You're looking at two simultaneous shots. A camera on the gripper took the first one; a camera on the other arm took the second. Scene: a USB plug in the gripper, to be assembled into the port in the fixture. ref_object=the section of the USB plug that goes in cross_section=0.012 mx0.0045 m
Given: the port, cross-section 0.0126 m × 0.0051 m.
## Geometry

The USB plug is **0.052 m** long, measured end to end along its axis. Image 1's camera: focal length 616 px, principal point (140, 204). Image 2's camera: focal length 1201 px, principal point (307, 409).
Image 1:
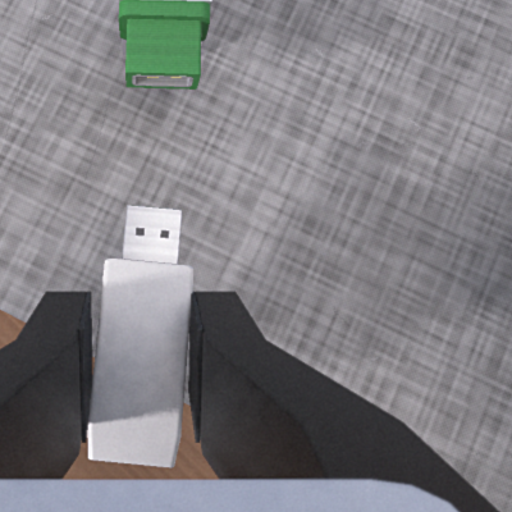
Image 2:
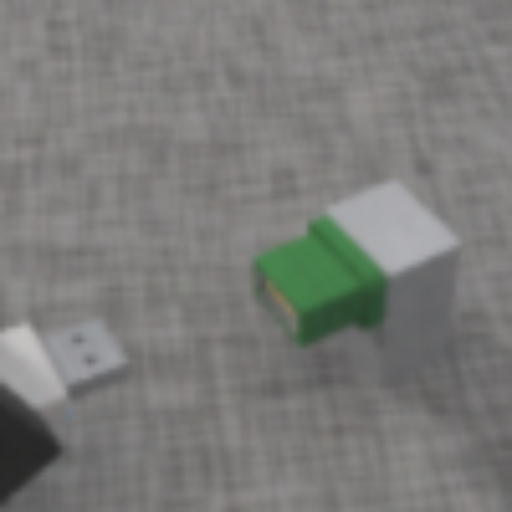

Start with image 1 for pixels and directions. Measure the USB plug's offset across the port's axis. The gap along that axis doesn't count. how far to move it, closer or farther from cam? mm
farther, 5 mm

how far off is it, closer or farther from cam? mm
closer, 5 mm

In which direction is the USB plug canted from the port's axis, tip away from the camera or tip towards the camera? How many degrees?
0 degrees

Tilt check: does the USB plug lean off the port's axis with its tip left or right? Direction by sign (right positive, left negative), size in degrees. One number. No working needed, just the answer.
4

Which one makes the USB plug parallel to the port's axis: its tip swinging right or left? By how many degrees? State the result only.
left, 4 degrees

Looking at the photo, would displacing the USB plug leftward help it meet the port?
No

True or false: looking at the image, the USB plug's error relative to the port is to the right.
False
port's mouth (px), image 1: (162, 81)
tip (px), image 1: (154, 208)
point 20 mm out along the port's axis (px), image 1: (160, 163)
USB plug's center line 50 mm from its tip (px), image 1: (132, 448)
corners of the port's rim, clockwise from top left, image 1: (135, 76), (190, 77), (188, 85), (135, 84)
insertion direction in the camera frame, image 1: [0.03, -0.98, 0.17]
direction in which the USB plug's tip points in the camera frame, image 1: [0.09, -0.98, 0.17]
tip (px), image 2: (117, 346)
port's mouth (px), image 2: (277, 302)
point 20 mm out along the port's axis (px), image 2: (180, 345)
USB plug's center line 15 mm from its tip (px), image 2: (33, 377)
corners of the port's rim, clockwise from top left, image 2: (258, 272), (295, 314), (295, 333), (259, 292)
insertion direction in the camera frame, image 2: [0.84, -0.41, 0.35]
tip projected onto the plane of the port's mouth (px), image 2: (273, 279)
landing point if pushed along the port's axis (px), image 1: (158, 72)

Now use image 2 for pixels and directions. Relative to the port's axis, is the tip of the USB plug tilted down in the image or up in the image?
down
